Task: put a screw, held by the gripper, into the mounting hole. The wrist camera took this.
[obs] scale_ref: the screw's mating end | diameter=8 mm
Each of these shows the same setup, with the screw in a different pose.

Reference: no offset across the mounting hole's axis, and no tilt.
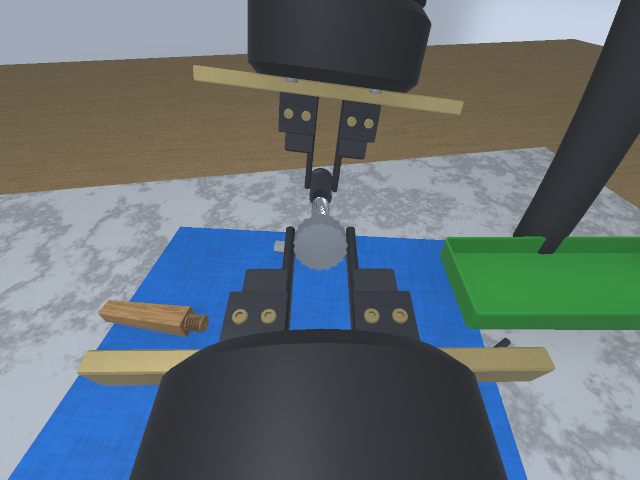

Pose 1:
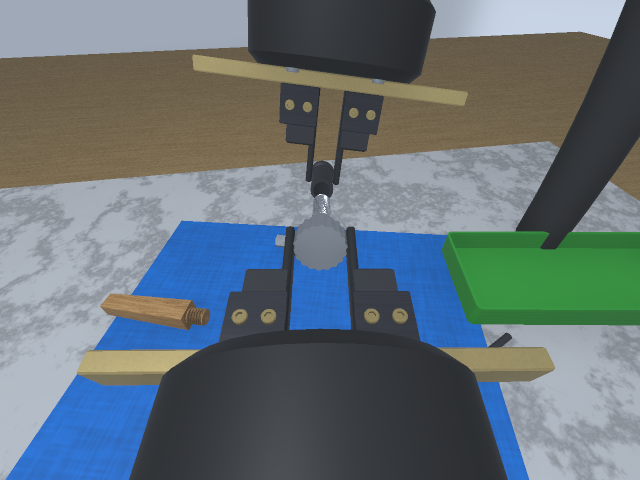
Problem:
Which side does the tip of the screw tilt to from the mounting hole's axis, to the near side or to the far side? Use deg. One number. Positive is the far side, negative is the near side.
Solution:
-2
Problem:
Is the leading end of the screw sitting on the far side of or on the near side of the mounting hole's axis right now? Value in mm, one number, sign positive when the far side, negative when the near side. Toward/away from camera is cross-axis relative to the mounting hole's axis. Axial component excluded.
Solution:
1.9
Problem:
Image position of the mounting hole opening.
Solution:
[321, 190]

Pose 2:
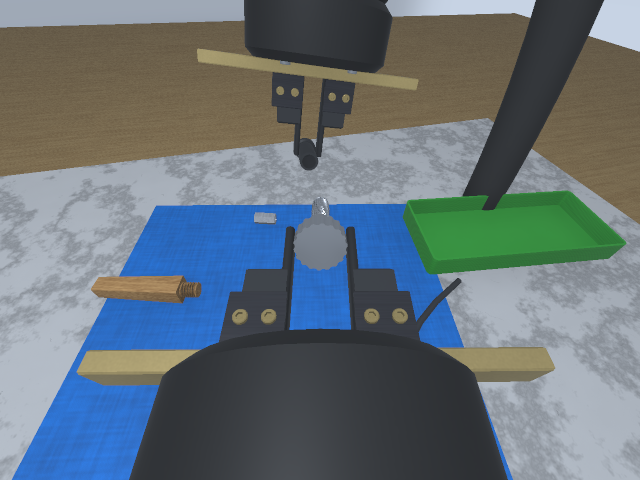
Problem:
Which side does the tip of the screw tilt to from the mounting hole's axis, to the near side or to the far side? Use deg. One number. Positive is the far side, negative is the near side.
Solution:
6
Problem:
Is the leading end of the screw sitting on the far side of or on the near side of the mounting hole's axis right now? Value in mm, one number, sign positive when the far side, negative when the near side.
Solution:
4.2
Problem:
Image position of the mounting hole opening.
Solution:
[309, 161]

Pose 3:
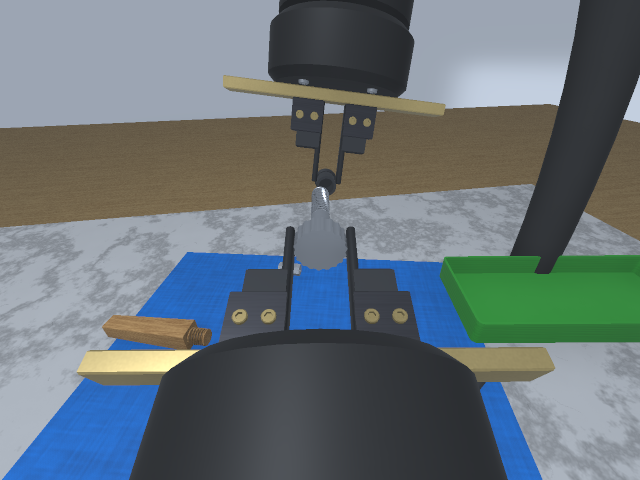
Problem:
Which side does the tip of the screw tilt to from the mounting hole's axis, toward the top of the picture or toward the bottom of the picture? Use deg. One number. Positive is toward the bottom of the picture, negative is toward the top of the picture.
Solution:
-20
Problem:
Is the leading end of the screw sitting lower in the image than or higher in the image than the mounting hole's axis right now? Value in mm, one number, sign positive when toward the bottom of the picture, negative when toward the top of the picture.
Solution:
-1.3
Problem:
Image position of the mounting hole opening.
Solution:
[326, 186]
